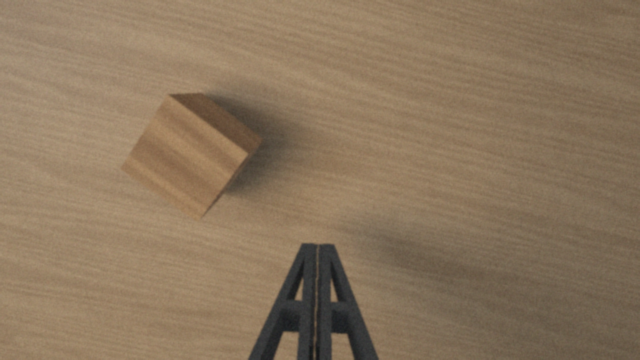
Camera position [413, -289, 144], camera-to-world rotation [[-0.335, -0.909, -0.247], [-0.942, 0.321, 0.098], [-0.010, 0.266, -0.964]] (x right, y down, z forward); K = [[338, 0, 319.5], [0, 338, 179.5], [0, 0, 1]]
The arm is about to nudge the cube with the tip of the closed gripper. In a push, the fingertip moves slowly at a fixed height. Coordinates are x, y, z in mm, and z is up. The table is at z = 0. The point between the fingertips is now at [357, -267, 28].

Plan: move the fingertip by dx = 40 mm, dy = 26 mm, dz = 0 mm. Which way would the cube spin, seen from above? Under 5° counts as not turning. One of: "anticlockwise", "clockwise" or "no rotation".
no rotation
